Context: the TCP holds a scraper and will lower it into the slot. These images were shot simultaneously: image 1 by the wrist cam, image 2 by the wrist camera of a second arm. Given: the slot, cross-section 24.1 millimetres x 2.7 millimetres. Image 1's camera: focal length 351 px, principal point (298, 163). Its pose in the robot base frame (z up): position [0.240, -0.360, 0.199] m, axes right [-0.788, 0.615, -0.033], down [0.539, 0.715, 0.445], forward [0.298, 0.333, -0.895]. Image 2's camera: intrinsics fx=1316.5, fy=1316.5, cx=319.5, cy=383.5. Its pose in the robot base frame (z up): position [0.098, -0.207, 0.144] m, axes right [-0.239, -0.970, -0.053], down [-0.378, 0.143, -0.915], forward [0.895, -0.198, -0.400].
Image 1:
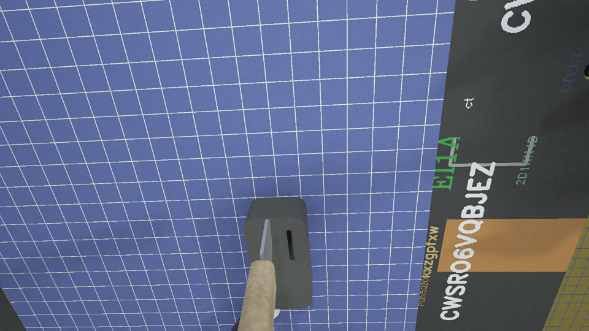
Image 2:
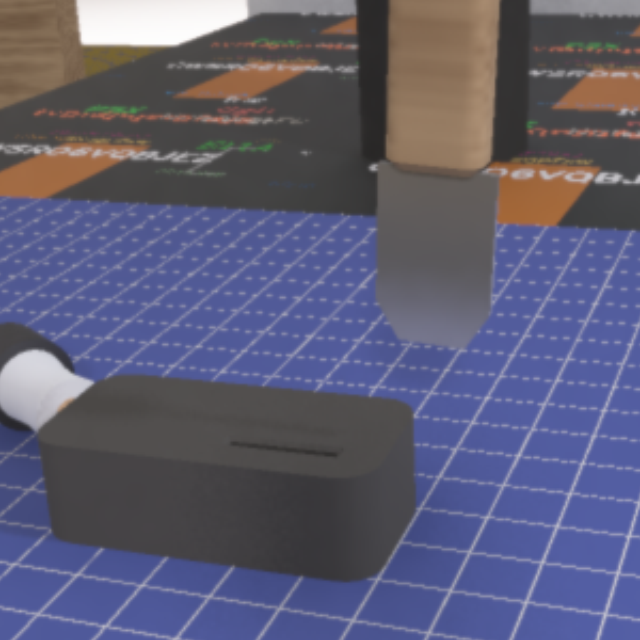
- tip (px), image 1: (270, 229)
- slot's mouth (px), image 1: (290, 246)
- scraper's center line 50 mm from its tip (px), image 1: (260, 298)
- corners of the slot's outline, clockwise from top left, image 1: (286, 231), (290, 231), (294, 261), (289, 261)
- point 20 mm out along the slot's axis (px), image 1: (288, 269)
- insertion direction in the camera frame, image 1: [0.03, -0.45, 0.89]
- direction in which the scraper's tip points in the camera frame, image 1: [0.00, -0.38, 0.92]
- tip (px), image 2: (431, 343)
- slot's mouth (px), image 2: (281, 445)
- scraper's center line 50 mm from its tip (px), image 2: (440, 91)
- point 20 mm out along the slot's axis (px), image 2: (275, 356)
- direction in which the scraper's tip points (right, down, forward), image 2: [0.01, 0.89, 0.45]
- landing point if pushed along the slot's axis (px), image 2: (433, 446)
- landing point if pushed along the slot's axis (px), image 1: (274, 206)
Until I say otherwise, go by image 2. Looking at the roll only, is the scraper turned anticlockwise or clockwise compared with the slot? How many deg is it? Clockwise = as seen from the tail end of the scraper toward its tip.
clockwise, 1.5°
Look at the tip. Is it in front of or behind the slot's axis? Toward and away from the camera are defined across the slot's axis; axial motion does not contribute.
in front
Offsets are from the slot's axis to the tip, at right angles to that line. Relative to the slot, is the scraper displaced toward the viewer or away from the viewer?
Toward the viewer
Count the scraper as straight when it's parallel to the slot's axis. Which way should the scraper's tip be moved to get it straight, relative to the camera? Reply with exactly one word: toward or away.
toward
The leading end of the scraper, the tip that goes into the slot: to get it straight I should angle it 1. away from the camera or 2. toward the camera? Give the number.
2
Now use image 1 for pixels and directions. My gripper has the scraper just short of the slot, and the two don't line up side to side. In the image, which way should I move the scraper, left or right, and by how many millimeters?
Right, 12.9 mm
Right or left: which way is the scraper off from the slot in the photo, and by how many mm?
Left, 12.9 mm
